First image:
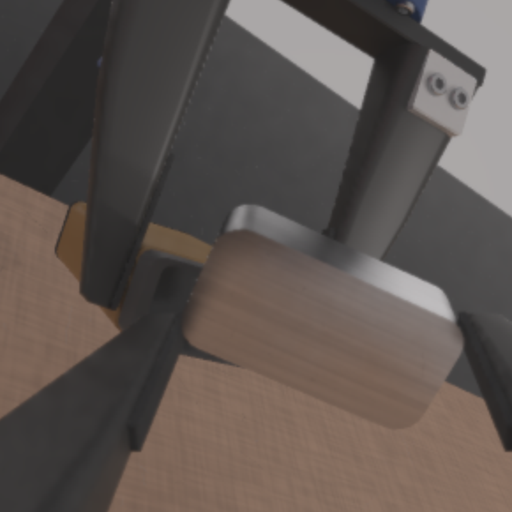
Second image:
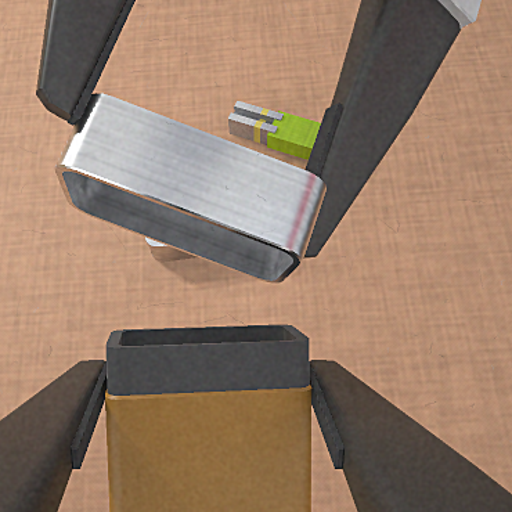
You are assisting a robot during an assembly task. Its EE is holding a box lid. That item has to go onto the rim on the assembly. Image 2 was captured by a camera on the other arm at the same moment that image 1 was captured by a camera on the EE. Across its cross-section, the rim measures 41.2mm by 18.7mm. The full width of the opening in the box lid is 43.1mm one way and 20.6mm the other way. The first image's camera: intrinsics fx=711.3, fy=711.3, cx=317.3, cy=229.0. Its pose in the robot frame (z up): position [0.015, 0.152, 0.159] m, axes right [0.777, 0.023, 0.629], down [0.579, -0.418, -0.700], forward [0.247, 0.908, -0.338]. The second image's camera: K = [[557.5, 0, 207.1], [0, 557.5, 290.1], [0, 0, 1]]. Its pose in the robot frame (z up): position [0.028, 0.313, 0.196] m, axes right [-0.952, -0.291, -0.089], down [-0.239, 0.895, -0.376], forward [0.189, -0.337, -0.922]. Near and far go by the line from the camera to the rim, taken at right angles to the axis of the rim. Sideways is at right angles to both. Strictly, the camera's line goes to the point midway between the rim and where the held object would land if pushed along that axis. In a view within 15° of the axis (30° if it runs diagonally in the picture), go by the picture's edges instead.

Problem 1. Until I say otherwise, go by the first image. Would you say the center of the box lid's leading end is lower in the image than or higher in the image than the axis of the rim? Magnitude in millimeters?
higher, 13.0 mm
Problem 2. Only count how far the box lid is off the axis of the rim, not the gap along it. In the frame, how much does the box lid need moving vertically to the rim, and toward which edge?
13.0 mm, toward the bottom edge
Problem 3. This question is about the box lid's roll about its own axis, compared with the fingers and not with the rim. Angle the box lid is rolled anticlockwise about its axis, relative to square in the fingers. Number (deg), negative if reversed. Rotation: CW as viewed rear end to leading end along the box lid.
-26
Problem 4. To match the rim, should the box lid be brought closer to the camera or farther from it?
Closer
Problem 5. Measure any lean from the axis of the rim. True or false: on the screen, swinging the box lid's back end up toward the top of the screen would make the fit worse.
False
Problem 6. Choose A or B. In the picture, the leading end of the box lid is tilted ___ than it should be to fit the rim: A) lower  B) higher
B
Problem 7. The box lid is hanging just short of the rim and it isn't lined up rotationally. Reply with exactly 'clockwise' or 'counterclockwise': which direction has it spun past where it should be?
clockwise
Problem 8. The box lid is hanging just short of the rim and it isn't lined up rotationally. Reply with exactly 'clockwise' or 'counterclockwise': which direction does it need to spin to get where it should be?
counterclockwise
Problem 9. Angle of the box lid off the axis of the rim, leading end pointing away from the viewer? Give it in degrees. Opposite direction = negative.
19
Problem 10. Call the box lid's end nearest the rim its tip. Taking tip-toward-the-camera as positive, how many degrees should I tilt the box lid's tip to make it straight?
19 degrees
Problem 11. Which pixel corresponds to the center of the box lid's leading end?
(322, 299)
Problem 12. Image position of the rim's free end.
(231, 321)
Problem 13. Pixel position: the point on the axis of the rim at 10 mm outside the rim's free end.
(249, 333)
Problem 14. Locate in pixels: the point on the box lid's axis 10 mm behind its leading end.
(322, 322)
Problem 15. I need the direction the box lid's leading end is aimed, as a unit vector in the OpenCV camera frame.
[0.01, -0.31, 0.95]
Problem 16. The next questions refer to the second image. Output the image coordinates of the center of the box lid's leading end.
(176, 230)
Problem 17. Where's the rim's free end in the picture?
(206, 335)
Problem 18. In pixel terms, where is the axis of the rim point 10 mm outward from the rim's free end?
(205, 288)
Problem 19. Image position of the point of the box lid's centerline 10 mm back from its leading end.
(194, 184)
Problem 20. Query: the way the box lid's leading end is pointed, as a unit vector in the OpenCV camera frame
[-0.34, 0.91, -0.23]
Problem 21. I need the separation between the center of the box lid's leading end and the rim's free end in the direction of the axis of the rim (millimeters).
22.4 mm
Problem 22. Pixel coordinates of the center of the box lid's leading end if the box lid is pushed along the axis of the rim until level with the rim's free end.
(179, 348)
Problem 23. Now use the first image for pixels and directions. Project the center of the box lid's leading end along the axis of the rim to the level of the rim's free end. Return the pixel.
(274, 275)
